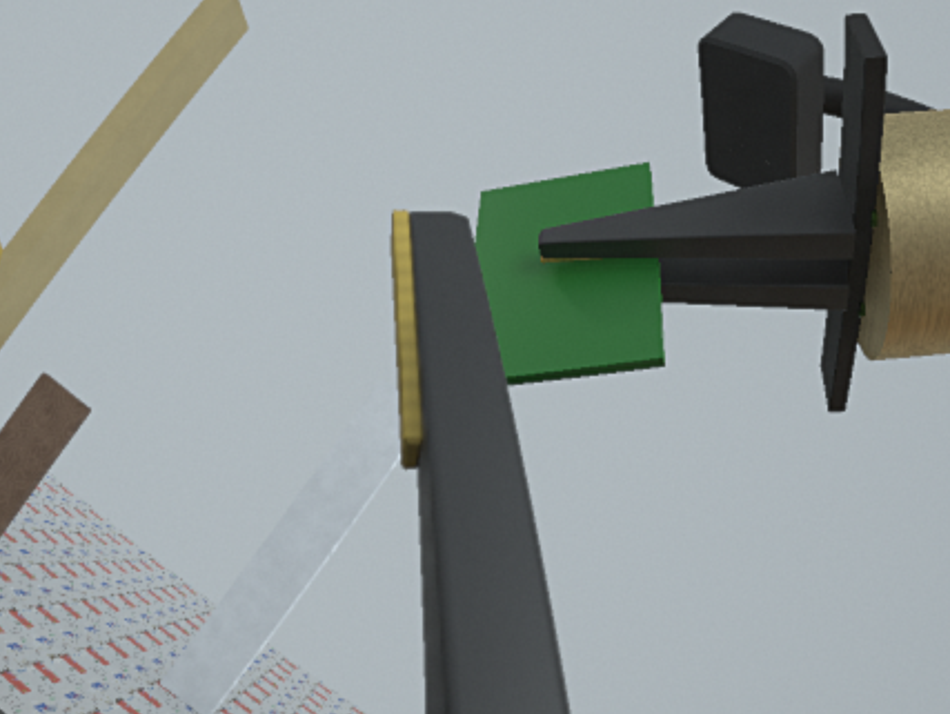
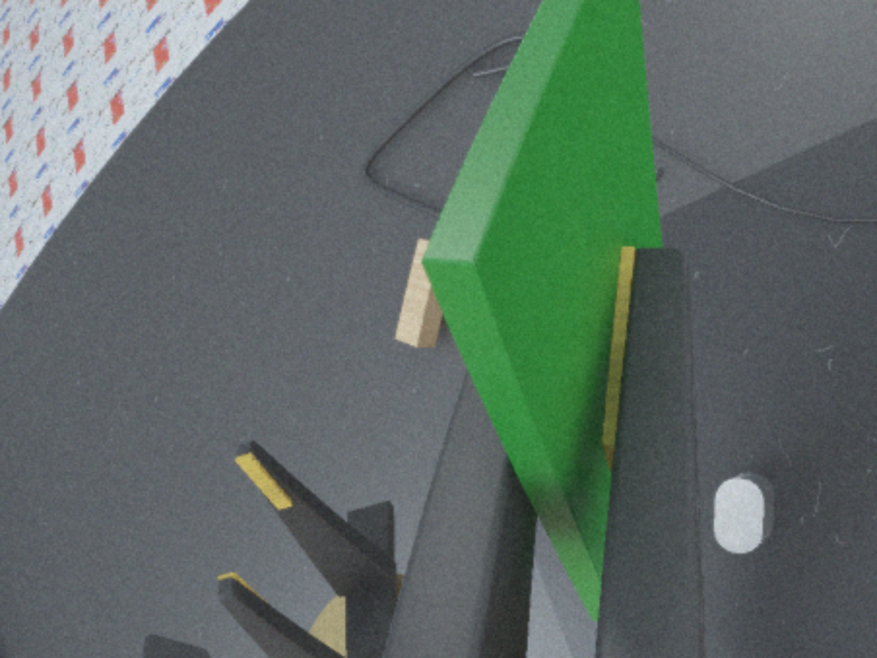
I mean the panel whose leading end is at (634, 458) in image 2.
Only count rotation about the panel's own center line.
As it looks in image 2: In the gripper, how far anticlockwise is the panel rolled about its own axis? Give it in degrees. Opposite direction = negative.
-6
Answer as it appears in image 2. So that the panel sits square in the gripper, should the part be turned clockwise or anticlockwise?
Anticlockwise
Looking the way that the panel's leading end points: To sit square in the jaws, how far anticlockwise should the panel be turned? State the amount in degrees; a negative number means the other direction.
6
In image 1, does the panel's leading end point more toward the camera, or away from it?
Toward
